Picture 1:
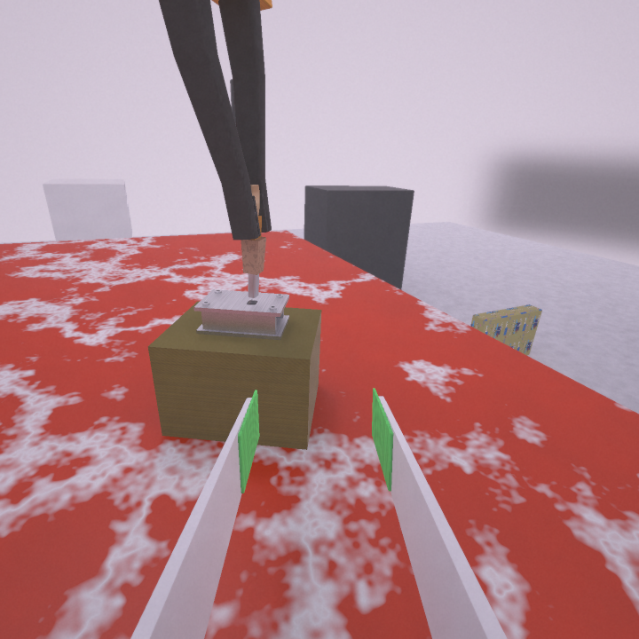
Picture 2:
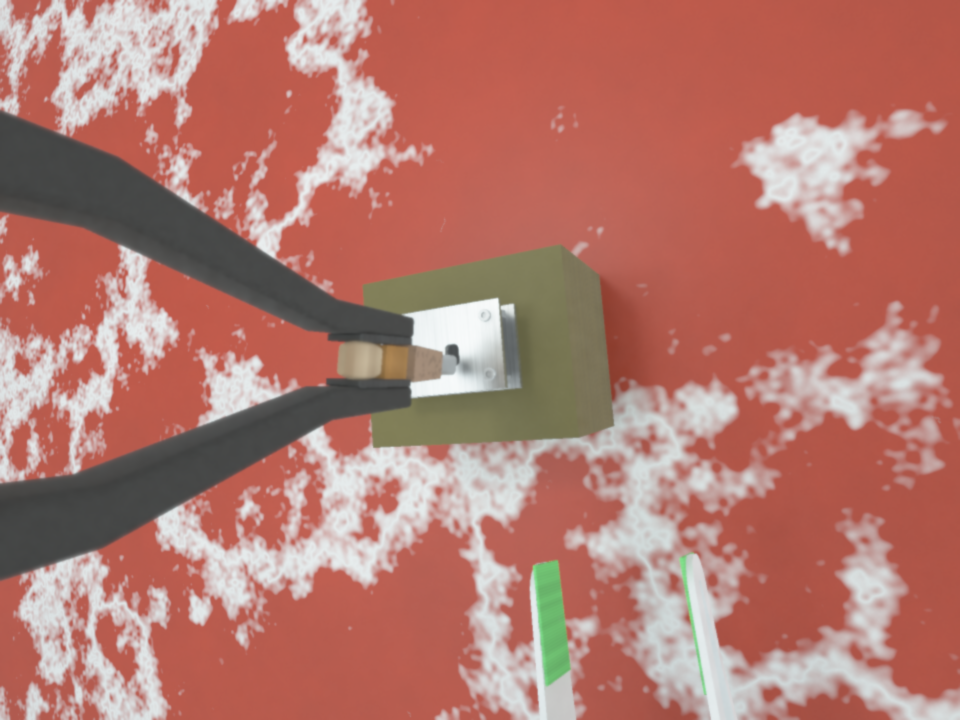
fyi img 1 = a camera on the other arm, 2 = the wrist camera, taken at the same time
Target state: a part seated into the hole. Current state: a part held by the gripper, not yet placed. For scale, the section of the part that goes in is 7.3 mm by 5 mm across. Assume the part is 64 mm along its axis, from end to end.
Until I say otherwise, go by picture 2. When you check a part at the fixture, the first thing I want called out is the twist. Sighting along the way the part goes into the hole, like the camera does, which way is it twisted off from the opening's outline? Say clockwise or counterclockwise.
clockwise
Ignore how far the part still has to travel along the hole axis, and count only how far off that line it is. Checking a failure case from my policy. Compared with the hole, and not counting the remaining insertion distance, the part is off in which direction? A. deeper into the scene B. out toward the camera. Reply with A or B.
B
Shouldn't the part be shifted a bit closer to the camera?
No
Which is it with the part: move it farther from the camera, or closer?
Move it farther from the camera, 2.9 mm.
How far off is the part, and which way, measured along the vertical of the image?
3.9 mm toward the bottom
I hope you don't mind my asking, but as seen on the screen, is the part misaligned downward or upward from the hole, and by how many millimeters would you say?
Downward, 3.9 mm
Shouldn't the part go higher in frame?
Yes
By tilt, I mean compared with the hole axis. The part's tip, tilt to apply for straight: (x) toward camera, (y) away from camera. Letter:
x
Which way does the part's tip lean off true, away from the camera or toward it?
Away
